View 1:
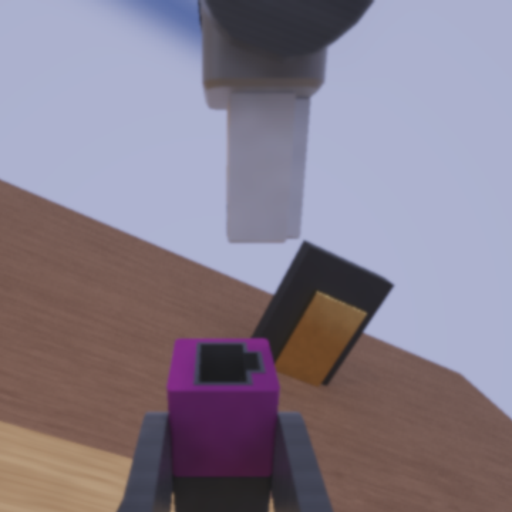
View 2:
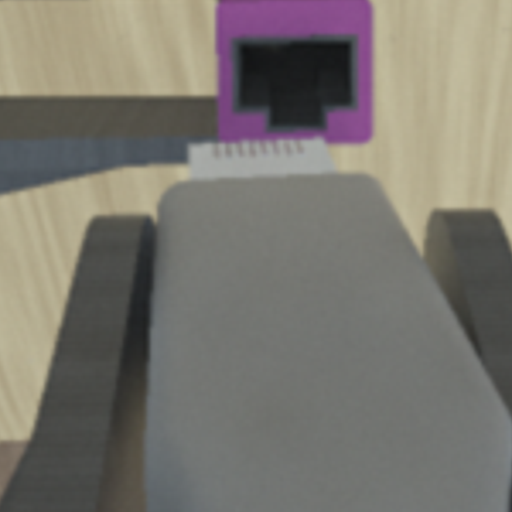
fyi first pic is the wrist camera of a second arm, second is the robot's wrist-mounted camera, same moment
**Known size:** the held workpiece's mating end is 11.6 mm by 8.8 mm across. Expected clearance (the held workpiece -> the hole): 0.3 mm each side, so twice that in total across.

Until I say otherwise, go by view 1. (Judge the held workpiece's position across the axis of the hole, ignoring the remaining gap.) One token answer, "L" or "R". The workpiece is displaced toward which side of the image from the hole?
R

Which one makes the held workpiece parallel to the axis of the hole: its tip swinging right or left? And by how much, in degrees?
0°

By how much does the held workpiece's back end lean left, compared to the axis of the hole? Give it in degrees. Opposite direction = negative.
0

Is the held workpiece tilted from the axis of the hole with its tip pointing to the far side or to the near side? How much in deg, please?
near side, 5°

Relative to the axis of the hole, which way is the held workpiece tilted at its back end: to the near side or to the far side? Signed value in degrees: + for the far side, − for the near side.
5

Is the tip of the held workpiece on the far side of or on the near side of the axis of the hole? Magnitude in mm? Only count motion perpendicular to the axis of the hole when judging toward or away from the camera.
near side, 4 mm

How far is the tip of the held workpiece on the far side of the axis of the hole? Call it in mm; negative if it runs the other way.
-4
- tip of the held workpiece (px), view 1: (252, 236)
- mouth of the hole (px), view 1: (222, 361)
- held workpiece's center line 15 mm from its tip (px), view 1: (257, 100)
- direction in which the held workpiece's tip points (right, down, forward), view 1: [0.00, 0.93, 0.37]
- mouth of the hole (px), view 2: (295, 74)
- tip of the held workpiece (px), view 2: (256, 176)
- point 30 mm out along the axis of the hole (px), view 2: (307, 176)
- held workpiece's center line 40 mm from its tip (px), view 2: (323, 479)
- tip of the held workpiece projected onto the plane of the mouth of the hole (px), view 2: (257, 107)
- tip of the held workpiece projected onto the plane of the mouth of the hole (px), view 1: (246, 375)
